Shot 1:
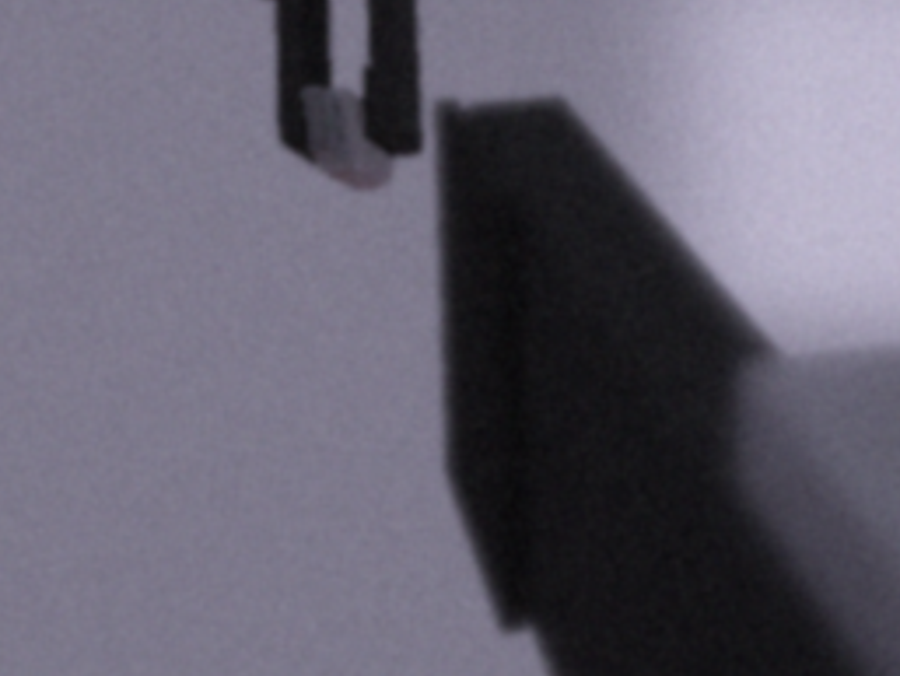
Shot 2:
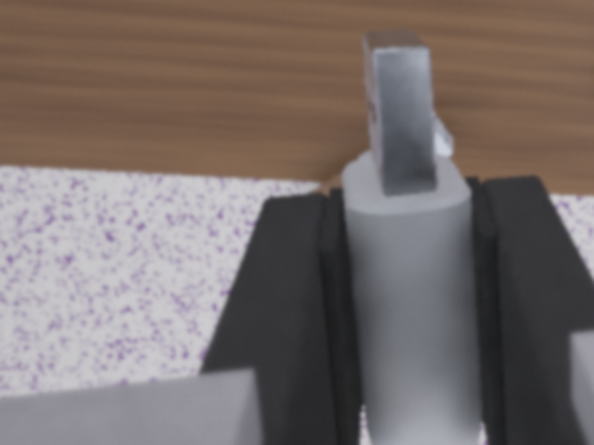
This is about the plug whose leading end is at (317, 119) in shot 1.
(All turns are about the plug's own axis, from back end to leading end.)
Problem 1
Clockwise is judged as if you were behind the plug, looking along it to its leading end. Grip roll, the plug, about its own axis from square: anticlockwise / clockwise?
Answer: Clockwise

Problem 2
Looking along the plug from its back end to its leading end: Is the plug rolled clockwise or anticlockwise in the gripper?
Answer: Clockwise

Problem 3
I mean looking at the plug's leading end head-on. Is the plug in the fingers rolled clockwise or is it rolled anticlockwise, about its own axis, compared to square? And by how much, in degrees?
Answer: Anticlockwise, 5°
